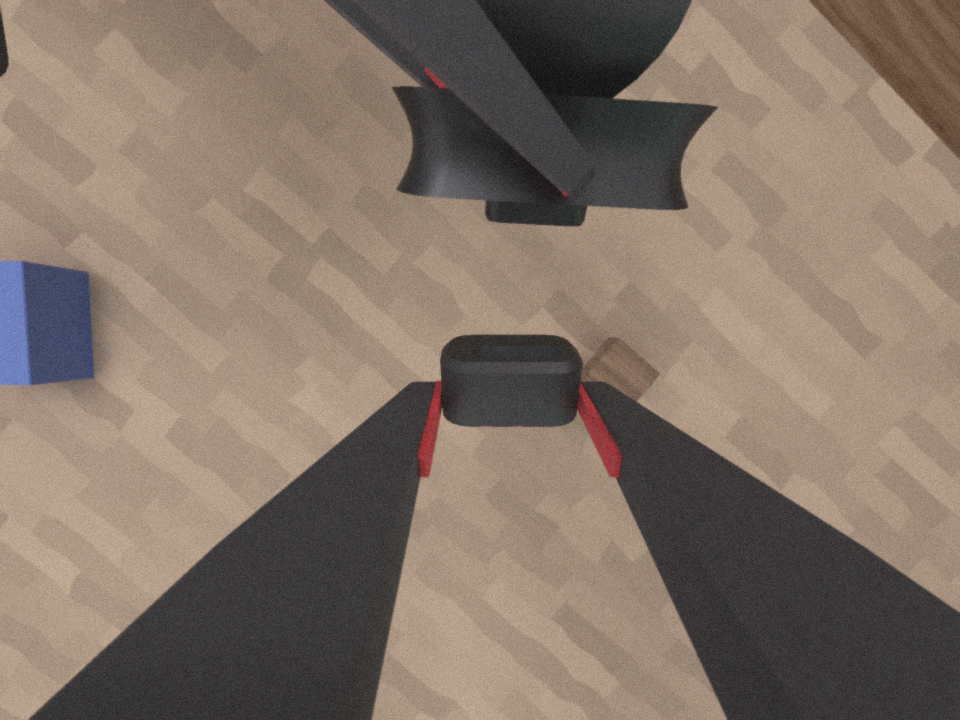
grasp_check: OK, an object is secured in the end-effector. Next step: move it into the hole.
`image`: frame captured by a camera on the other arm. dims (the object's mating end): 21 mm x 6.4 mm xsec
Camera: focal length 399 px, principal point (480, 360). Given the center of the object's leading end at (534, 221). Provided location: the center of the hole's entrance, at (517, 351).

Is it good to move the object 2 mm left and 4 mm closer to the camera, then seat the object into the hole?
No. Tilt the object's rear end 4° left and 4° farther from the camera, pivoting on its tip. Then make that move, and push it straight in.
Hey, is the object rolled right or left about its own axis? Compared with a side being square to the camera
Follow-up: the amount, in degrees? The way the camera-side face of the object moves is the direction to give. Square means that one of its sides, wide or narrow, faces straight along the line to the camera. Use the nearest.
8° right
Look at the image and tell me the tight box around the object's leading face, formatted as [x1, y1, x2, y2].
[487, 217, 581, 226]
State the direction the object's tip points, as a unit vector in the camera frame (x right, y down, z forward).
[-0.05, 0.86, 0.51]
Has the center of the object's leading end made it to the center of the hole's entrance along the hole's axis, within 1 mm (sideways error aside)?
no
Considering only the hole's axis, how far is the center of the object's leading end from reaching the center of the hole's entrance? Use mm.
29 mm
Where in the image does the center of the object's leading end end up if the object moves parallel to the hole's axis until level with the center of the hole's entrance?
(527, 345)
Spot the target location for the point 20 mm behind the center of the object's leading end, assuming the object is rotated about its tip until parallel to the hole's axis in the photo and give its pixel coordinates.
(540, 110)
